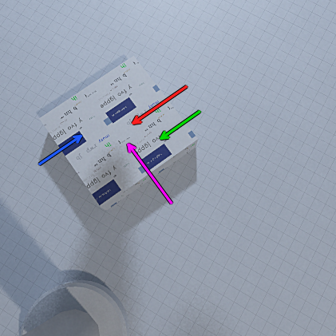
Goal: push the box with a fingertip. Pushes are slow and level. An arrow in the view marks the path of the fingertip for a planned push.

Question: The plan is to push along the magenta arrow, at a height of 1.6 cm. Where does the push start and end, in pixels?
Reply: From (171, 202) to (128, 144)

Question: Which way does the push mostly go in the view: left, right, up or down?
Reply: up

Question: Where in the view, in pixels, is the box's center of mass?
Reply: (120, 133)

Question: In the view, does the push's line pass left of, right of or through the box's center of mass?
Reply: Through it

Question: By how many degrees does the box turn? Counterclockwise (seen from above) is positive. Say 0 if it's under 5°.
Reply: 0
